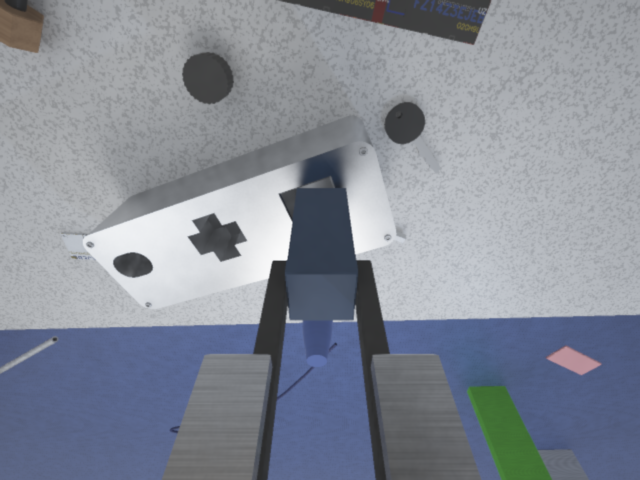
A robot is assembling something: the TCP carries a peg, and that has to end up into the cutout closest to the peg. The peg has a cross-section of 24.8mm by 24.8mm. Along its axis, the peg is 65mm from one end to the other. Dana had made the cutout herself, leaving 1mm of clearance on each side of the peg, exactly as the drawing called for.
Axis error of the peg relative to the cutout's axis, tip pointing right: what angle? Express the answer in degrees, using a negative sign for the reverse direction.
-0.2

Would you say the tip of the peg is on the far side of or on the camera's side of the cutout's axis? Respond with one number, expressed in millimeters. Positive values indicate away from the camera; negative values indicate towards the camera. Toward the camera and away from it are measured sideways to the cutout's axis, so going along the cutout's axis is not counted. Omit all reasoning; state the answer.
-0.8

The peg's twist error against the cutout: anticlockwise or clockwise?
The twist error is clockwise.

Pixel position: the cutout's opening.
[313, 208]

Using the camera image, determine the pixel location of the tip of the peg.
[321, 208]

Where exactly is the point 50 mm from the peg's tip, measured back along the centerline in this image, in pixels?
[321, 271]

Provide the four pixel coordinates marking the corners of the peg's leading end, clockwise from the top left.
[298, 188], [344, 188], [342, 227], [300, 227]

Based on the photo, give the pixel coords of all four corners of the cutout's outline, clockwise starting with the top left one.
[280, 194], [329, 178], [345, 221], [299, 235]

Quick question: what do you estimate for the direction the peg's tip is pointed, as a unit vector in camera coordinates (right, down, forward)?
[0.00, -0.59, 0.81]

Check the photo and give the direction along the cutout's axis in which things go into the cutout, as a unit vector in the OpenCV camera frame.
[0.00, -0.58, 0.81]

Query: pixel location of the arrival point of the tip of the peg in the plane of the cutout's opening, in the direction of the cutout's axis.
[321, 207]

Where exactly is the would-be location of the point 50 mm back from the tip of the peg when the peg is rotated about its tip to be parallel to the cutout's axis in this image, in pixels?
[321, 270]
